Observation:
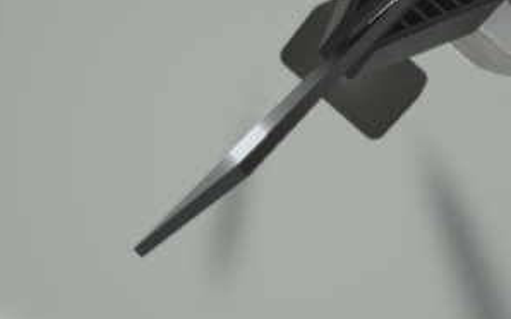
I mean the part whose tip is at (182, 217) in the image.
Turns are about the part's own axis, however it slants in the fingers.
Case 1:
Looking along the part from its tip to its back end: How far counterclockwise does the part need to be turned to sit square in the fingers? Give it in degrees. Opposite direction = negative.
9
